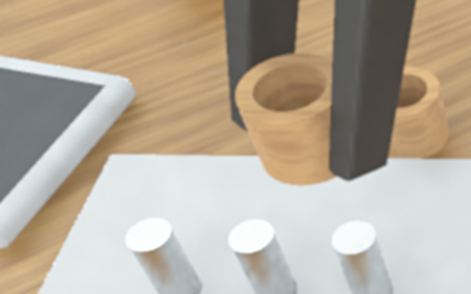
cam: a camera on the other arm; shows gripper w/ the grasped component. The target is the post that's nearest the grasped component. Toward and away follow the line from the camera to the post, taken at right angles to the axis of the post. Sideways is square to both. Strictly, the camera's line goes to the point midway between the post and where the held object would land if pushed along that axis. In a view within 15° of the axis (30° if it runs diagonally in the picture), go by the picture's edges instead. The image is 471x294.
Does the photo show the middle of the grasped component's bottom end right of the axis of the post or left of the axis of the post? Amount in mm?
Left, 2.0 mm
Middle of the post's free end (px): (353, 237)
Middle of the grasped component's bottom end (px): (312, 150)
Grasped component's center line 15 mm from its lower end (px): (292, 94)
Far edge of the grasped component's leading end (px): (301, 120)
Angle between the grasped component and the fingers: 23°
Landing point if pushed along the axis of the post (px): (344, 239)
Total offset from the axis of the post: 2.0 mm
